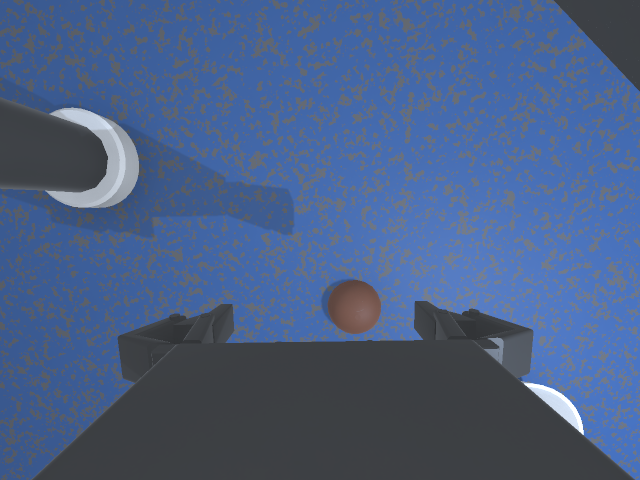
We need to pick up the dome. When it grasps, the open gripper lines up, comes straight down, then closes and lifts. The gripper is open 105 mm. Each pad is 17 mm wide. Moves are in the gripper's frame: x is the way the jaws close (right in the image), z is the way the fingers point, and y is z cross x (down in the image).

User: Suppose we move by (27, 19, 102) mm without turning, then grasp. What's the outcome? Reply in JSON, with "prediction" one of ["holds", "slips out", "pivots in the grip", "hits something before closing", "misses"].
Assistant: {"prediction": "slips out"}

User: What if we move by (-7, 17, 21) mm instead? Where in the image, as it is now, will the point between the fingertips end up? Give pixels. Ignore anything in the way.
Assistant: (312, 327)

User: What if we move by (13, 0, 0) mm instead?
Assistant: (346, 316)

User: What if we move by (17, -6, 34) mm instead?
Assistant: (347, 287)

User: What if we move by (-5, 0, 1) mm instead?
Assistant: (315, 315)

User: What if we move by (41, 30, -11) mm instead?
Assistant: (399, 376)

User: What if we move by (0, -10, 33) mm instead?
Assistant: (323, 282)

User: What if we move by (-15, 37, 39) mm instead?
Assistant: (303, 341)

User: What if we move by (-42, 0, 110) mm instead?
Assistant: (282, 270)
